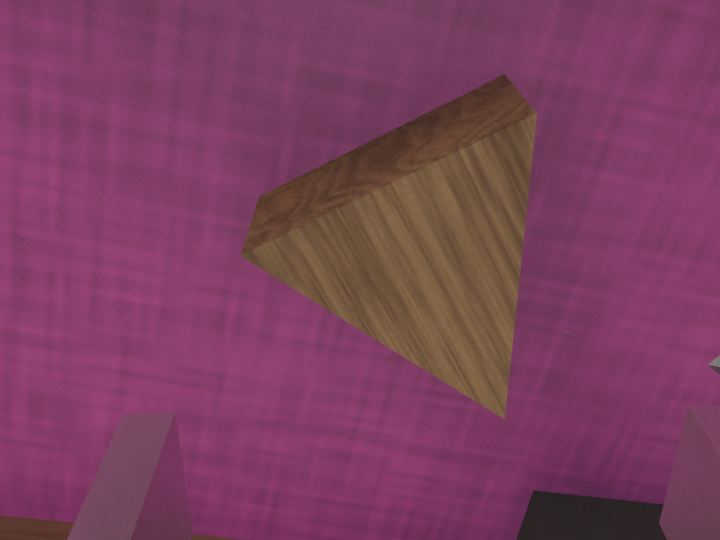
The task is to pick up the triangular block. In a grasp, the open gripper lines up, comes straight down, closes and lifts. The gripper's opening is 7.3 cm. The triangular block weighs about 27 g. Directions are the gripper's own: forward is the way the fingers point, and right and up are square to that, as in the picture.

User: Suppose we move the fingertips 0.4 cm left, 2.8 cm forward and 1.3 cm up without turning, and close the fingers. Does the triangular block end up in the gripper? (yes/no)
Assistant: no
